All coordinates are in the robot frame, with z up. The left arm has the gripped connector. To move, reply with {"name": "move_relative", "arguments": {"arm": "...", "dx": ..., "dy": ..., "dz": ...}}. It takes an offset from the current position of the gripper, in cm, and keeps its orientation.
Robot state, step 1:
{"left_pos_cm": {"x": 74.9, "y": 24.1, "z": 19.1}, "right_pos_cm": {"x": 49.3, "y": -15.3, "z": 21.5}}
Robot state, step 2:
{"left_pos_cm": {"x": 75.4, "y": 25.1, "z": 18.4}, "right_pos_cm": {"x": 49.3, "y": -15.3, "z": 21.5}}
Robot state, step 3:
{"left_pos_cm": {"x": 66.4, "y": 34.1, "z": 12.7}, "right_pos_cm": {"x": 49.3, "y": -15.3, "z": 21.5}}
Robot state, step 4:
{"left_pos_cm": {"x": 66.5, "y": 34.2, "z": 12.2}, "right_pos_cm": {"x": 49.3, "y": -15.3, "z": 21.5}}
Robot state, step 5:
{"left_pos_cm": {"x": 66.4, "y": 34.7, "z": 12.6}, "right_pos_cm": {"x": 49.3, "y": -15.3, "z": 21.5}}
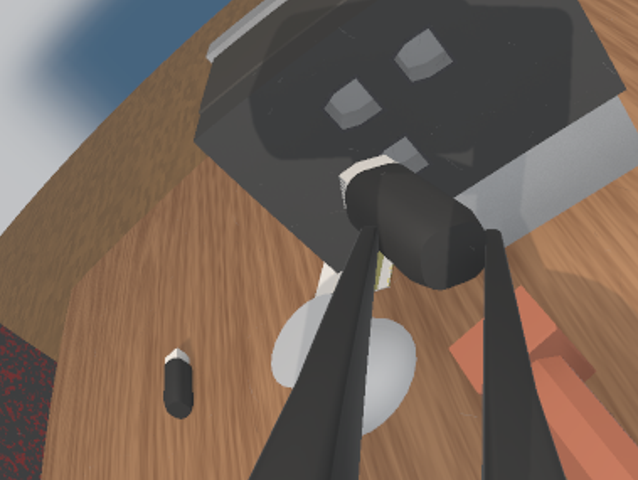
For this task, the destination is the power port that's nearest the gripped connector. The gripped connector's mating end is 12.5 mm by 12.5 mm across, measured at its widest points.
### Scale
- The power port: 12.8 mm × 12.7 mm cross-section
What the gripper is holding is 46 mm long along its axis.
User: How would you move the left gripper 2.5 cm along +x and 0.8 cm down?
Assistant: {"name": "move_relative", "arguments": {"arm": "left", "dx": 2.5, "dy": 0.0, "dz": -0.8}}
